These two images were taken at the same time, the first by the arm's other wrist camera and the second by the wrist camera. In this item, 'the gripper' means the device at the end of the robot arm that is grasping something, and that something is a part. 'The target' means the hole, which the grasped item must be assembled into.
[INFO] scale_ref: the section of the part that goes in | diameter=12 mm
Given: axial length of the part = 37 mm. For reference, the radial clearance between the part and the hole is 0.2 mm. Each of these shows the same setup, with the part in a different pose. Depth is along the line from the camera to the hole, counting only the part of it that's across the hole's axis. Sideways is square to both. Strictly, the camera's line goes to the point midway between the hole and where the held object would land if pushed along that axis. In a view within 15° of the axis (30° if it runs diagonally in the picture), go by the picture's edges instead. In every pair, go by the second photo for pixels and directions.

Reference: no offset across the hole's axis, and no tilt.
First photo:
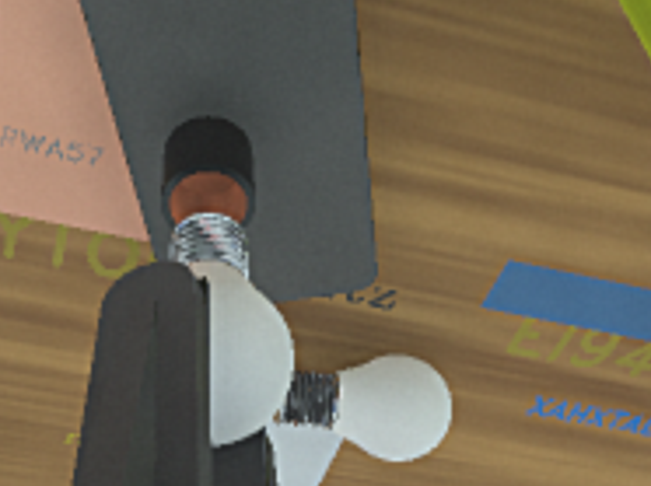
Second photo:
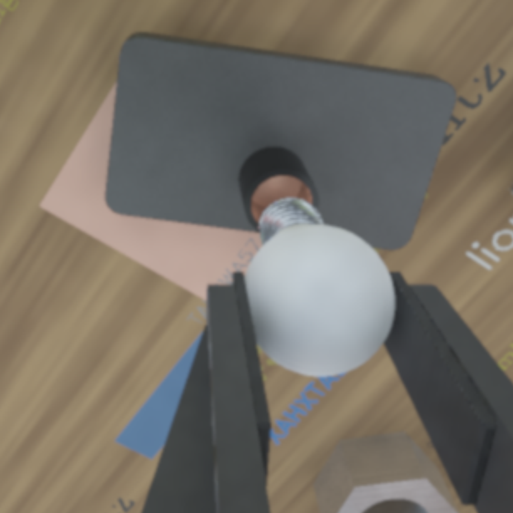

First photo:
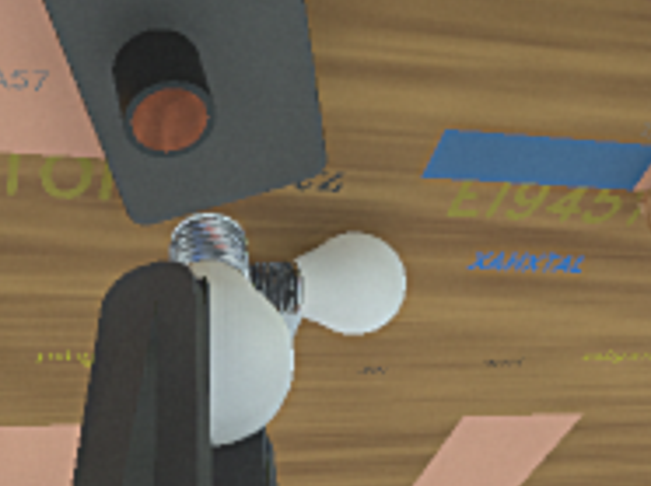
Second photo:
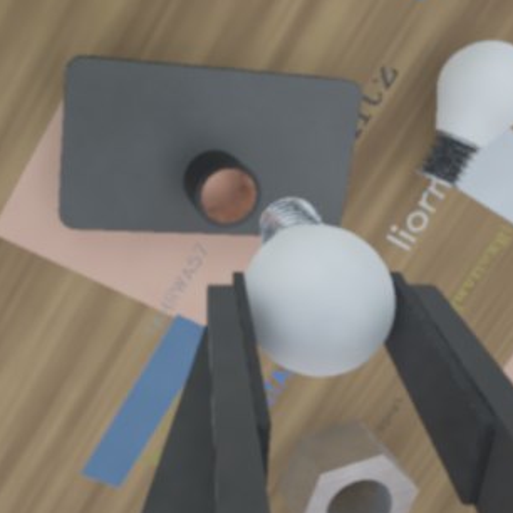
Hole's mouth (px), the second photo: (228, 196)
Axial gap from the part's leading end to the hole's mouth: 23.0 mm
